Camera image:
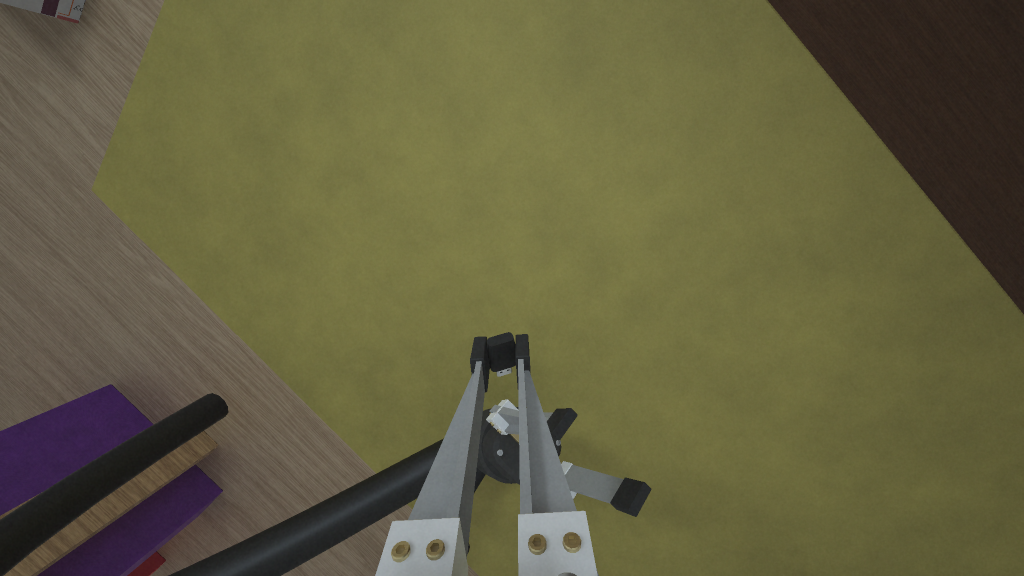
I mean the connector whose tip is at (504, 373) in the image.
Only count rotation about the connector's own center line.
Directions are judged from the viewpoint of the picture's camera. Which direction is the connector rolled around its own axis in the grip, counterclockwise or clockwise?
counterclockwise

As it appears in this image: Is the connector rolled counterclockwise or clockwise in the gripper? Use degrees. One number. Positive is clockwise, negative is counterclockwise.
-17

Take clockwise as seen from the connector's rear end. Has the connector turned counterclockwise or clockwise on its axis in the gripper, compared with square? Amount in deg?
17° counterclockwise
